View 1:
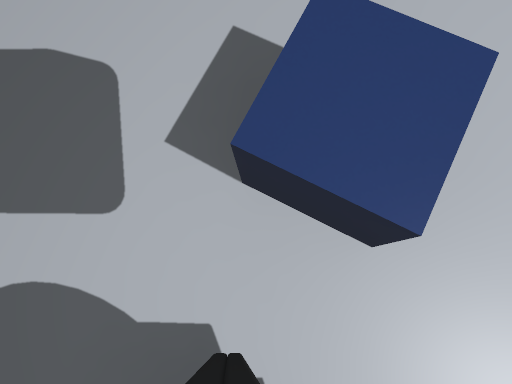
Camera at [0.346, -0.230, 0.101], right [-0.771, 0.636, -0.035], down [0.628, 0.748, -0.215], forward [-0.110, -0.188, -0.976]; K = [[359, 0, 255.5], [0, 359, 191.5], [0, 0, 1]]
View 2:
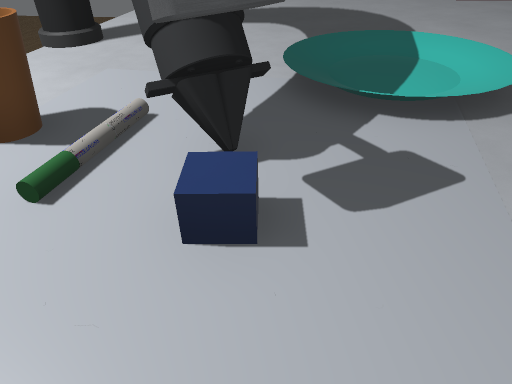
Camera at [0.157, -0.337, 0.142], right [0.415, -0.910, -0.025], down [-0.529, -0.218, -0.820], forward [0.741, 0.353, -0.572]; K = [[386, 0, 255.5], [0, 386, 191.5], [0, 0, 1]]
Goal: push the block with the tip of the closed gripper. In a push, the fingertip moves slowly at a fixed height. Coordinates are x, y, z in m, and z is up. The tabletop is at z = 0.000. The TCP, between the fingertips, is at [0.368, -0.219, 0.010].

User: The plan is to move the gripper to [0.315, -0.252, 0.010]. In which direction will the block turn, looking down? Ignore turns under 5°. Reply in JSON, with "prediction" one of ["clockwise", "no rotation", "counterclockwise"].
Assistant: {"prediction": "clockwise"}

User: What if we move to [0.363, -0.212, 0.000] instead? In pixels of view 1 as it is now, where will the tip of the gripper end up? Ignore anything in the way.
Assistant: [262, 366]

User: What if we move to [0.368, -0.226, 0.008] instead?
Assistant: [212, 341]
